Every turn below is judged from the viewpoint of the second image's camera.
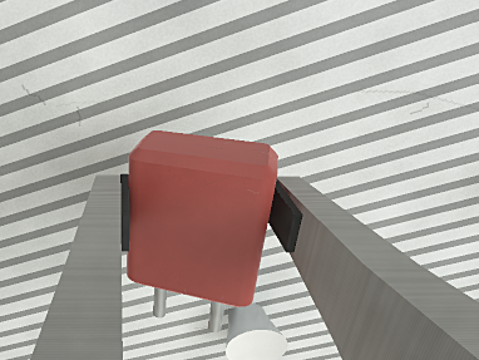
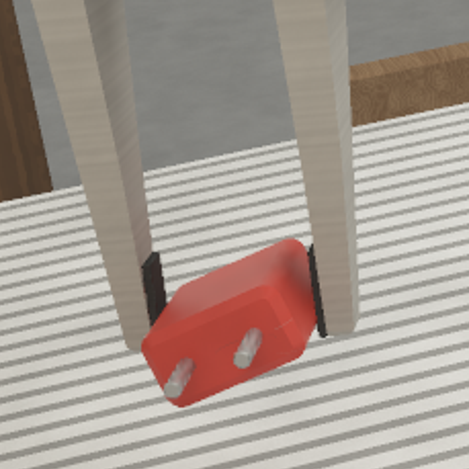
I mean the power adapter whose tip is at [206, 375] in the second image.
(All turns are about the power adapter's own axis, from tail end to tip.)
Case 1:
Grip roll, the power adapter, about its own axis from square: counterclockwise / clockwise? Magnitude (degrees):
Counterclockwise, 19°
